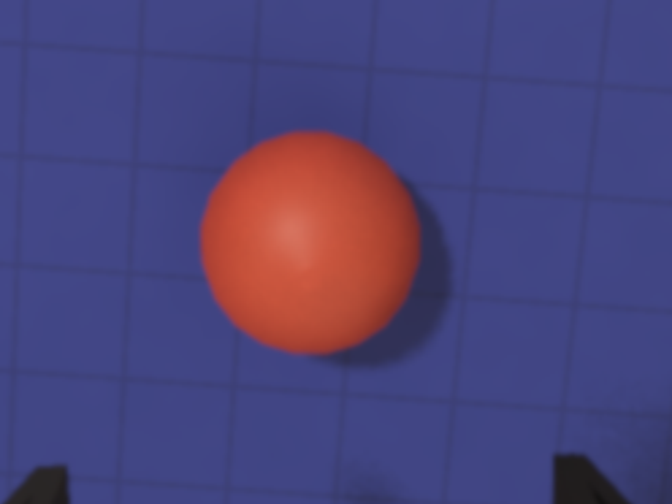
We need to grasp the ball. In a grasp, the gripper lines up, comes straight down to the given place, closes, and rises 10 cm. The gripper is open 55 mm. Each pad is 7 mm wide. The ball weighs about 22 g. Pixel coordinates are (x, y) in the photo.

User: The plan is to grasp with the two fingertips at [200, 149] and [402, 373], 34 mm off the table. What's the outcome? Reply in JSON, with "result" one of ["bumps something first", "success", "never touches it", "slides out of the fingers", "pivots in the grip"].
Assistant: {"result": "slides out of the fingers"}
